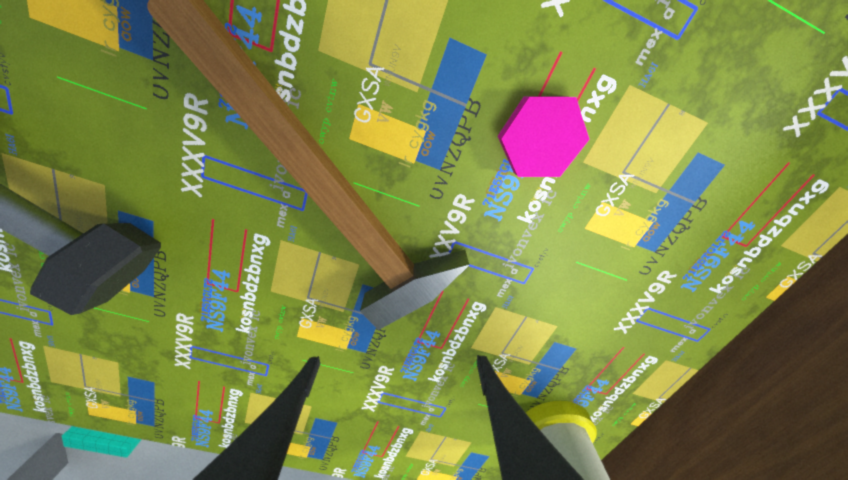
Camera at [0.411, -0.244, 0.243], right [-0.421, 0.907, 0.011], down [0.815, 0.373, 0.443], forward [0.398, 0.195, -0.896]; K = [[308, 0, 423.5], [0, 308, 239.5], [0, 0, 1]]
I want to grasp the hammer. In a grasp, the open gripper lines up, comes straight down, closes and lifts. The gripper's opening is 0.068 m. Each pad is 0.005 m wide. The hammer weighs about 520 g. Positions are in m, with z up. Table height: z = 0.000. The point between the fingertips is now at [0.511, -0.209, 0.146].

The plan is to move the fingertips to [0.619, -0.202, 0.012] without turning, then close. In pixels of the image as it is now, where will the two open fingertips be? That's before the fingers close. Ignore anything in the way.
[335, 325] and [405, 324]

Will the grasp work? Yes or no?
No

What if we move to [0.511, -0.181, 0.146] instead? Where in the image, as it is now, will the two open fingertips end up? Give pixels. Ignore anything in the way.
[379, 377] and [529, 376]

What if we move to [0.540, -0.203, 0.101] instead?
[336, 334] and [448, 333]
